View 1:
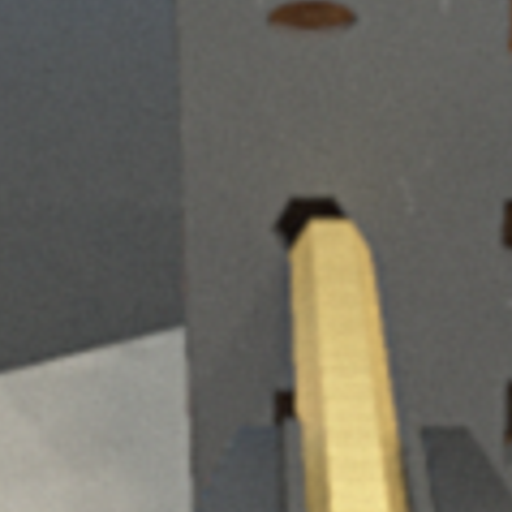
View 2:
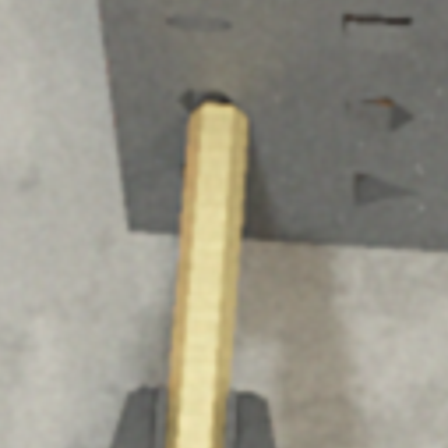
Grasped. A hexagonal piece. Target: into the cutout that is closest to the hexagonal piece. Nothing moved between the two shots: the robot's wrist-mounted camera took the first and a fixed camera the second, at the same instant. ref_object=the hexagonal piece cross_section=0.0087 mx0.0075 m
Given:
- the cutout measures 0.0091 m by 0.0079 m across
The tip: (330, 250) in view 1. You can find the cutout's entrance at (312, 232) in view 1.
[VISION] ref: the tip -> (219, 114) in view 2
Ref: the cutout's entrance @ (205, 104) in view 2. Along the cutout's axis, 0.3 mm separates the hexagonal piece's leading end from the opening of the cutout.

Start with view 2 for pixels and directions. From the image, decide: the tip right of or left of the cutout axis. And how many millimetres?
right, 2.2 mm
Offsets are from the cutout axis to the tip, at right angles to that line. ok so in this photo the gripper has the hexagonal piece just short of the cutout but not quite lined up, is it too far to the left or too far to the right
too far to the right
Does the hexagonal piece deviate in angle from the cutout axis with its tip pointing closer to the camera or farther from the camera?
closer
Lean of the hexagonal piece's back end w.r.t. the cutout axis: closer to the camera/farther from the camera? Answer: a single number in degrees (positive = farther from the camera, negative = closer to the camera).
2
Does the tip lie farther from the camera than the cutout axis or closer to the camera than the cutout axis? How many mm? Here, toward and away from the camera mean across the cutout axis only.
farther, 1.9 mm
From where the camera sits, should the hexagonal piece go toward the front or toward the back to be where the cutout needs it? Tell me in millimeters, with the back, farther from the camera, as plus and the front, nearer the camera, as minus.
-1.9 mm
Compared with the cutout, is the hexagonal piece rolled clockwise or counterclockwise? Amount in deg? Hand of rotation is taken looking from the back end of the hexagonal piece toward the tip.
clockwise, 1°
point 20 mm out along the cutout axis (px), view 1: (313, 302)
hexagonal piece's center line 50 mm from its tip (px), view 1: (353, 490)
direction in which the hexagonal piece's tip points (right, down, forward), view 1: [0.00, -0.43, 0.90]
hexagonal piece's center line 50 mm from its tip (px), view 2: (196, 432)
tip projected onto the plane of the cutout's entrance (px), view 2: (219, 112)
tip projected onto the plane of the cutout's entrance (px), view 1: (330, 249)
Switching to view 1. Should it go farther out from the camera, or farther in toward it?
Farther in toward the camera, 2.1 mm.
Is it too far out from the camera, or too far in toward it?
Too far out from the camera, 2.1 mm.
